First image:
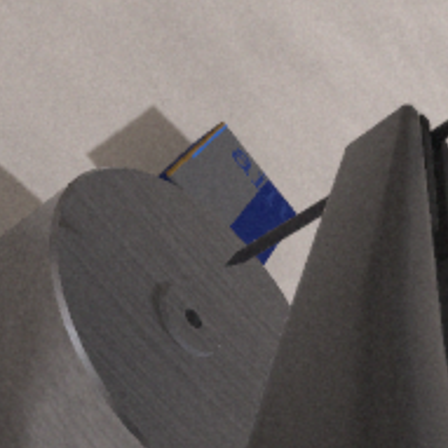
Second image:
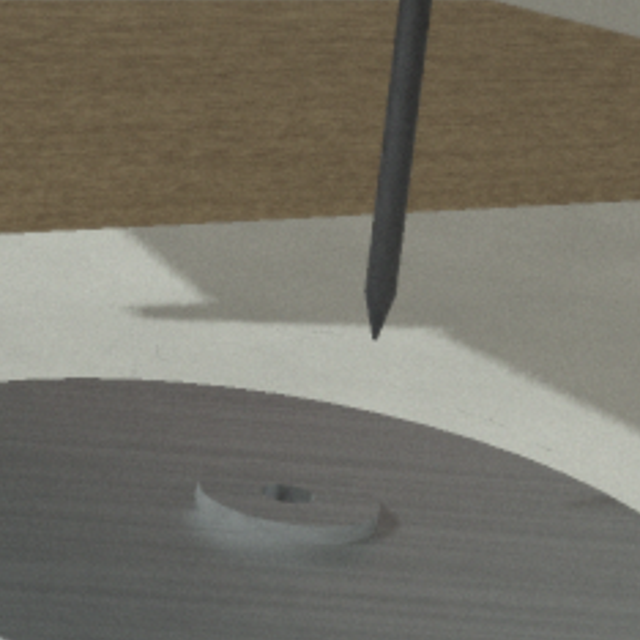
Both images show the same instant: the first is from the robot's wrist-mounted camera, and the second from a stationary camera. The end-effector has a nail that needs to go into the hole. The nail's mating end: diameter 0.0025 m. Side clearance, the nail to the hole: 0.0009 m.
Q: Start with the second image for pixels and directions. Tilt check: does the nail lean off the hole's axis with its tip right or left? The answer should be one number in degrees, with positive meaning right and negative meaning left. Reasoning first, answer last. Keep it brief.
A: Tip at [374, 339]
20 mm back along its center line: [405, 84]
If it were straight, that would be at [418, 88]
The difference has a component of 13.1 px left
At about 13.4 px/mm, that's 13.1 / 13.4 = 1.0 mm
Its back end leans asin(1.0 / 20) = 3° that way, so its tip points right
So: 3

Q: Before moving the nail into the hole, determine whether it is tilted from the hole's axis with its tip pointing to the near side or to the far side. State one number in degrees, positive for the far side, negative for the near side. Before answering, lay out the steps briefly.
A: If it were straight, the nail would be seen about 75° from end-on
It's seen about 80° from end-on
Its back end leans 80 - 75 = 5° to the far side, so its tip points to the near side
So: -5

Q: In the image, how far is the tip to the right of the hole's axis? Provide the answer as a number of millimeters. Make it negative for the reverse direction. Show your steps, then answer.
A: Tip at [374, 339], hole at [288, 493]
Gap along the axis ≈ 13.1 mm
Pushed straight in, it lands at [347, 495]
Its miss has a component of 58.8 px right
Scale that way ≈ 12.71 px/mm
Offset = 58.8 / 12.71 = 4.6 mm
So: 4.6

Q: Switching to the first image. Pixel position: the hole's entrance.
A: [193, 318]

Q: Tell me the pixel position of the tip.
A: [225, 265]

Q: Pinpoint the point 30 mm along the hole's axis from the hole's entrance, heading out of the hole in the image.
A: [316, 236]

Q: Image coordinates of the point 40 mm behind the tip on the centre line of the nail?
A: [402, 157]

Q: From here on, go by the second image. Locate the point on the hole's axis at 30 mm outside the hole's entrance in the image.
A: [348, 125]

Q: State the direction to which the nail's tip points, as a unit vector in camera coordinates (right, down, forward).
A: [-0.06, 0.97, 0.24]

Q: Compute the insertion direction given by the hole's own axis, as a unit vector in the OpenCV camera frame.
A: [-0.09, 0.94, 0.33]

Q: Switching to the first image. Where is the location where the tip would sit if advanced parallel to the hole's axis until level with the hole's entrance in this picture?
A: [174, 300]
